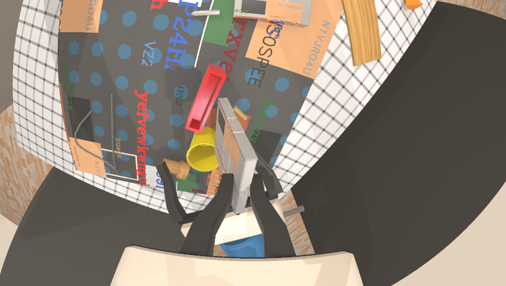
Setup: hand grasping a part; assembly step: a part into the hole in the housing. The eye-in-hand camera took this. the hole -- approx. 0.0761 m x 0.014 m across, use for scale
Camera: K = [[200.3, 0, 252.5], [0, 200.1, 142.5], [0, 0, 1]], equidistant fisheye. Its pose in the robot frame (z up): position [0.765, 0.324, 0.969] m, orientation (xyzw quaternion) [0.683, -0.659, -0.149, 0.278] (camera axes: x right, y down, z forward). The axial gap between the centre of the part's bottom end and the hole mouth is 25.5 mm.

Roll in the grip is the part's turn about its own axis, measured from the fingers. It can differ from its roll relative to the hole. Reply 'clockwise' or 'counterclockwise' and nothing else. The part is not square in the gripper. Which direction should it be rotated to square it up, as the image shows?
counterclockwise

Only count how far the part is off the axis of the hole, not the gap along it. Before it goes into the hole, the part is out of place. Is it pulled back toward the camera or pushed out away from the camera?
Pushed out

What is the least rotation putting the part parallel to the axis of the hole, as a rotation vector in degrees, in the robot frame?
[-10, 5, 0]

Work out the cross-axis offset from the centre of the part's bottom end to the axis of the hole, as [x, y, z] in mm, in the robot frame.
[16.6, 18.6, 0.0]

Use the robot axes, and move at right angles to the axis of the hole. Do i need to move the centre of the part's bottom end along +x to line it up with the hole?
yes

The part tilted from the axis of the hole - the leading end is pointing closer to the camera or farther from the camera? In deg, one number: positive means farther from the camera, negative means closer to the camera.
-4.5

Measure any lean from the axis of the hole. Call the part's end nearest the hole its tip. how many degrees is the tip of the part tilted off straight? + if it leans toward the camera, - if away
+4.5°

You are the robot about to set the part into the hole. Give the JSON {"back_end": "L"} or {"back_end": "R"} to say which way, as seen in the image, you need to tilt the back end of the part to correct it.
{"back_end": "L"}

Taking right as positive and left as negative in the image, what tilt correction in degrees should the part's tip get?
10.6°

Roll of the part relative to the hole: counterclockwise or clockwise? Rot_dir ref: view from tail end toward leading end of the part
counterclockwise

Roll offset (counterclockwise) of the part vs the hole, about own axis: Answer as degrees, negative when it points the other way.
18.9
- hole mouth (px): [204, 103]
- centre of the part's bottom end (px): [219, 125]
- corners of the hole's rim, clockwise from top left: [210, 73], [222, 77], [198, 130], [188, 127]
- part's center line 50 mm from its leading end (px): [230, 155]
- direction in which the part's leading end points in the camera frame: [-0.33, -0.63, 0.70]
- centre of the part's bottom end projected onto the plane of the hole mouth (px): [219, 115]
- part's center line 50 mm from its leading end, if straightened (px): [221, 152]
